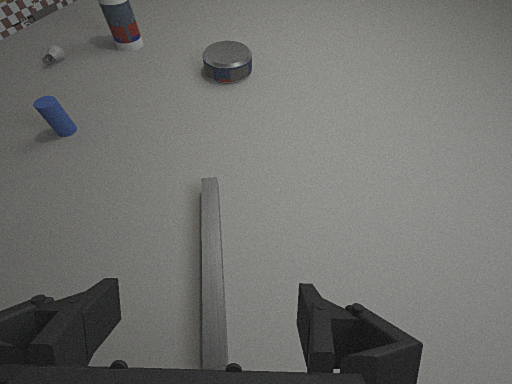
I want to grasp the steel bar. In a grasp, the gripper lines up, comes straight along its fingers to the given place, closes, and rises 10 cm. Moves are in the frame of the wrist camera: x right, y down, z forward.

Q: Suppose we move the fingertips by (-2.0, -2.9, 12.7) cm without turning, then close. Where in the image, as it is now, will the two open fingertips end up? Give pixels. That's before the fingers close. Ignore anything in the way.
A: (168, 216) and (257, 218)

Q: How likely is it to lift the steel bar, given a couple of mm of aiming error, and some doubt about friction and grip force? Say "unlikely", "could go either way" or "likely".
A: unlikely
